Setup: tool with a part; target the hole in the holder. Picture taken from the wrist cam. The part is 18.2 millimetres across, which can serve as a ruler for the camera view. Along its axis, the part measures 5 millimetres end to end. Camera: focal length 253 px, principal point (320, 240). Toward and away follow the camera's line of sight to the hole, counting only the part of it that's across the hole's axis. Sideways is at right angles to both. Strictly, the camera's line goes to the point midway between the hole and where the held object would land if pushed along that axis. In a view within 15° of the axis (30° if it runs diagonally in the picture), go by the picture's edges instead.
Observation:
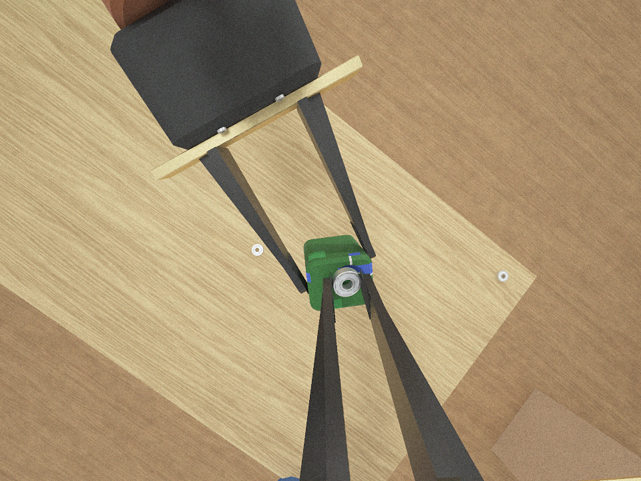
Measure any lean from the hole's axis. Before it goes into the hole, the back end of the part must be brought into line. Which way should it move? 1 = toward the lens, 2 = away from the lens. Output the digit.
1
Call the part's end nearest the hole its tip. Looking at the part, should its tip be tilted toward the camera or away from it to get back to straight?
away
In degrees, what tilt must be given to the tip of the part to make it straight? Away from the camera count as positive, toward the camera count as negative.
+7°
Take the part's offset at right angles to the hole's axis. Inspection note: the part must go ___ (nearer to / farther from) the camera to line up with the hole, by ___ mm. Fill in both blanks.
Farther from, 2 mm
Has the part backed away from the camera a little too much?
No
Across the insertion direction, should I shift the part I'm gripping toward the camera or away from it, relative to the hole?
I should shift it away from the camera.
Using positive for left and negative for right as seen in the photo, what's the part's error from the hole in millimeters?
+3 mm
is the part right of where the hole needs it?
no
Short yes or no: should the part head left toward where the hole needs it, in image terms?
No
